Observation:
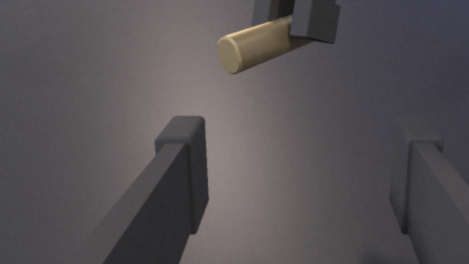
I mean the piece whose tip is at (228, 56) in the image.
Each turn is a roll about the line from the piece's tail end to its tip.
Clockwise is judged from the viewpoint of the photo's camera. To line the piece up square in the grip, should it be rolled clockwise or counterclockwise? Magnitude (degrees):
17° clockwise
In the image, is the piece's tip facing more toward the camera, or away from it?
toward
